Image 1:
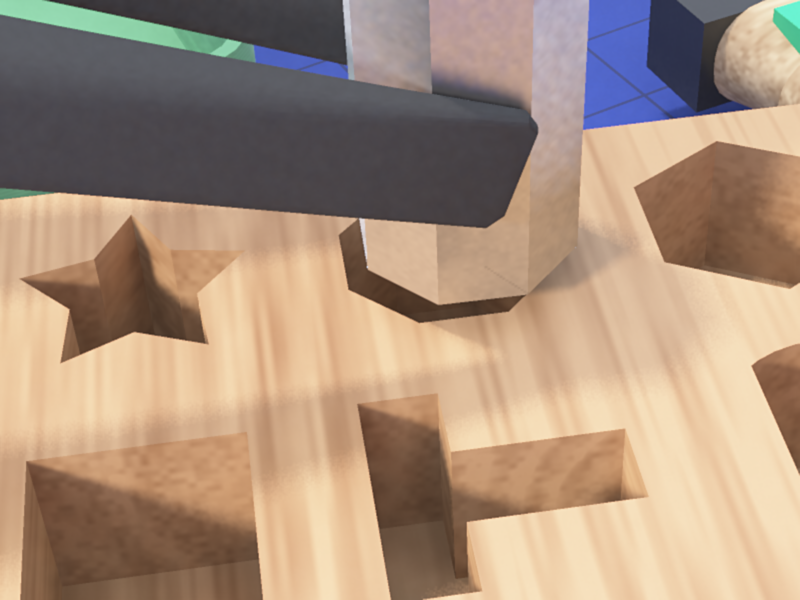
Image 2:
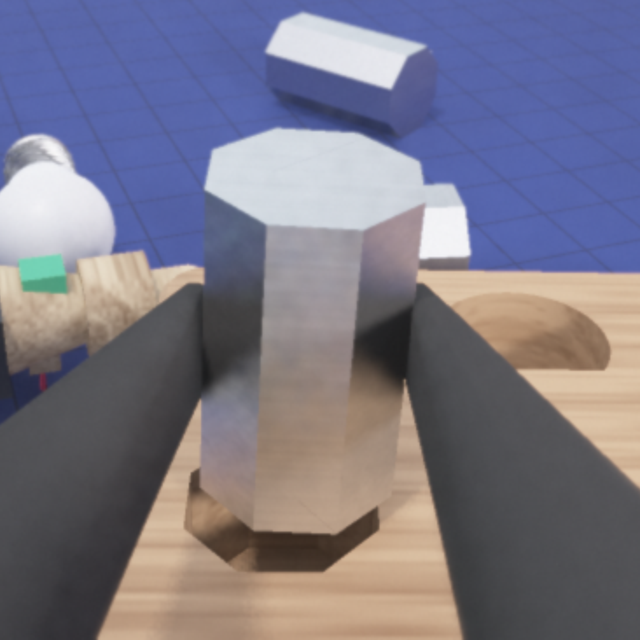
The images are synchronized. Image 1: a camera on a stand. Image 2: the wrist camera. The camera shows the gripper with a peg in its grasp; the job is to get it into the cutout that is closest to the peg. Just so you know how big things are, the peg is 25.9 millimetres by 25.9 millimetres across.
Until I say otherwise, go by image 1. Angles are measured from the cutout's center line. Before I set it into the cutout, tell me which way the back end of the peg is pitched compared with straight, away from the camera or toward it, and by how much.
Toward the camera by 2.0°
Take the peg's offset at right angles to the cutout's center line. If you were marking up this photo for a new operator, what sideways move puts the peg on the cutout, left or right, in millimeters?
Left, 3 mm
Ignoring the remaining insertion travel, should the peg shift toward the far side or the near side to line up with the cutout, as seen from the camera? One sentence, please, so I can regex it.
It should shift toward the far side.
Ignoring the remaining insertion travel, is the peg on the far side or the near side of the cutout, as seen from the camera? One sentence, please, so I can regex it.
It is on the near side.
